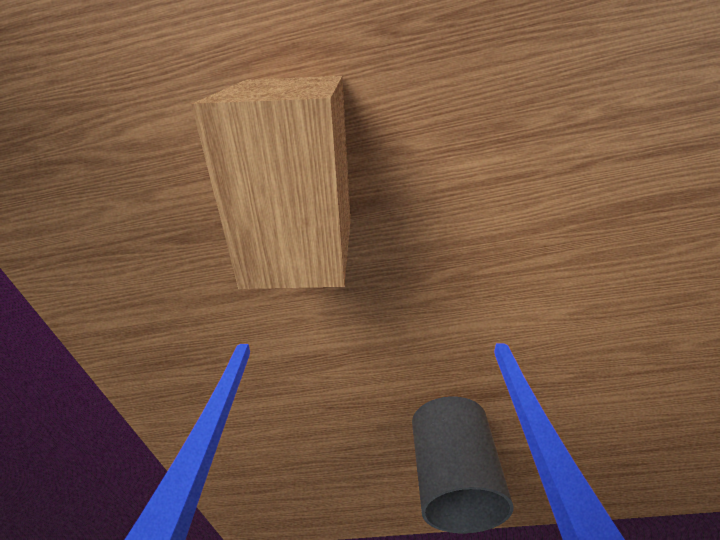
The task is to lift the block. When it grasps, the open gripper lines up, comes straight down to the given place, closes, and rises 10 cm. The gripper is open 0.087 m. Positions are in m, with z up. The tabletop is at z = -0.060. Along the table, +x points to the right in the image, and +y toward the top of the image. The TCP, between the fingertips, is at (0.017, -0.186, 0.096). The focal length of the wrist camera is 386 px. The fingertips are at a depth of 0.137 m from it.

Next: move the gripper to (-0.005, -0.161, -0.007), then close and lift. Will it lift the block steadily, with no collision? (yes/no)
no

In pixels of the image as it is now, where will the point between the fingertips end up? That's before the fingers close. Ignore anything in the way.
(330, 180)

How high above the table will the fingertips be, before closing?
0.053 m

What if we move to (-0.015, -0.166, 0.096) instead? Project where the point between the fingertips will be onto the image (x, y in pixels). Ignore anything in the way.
(274, 302)

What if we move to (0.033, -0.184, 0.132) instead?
(428, 432)

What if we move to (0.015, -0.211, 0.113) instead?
(363, 431)
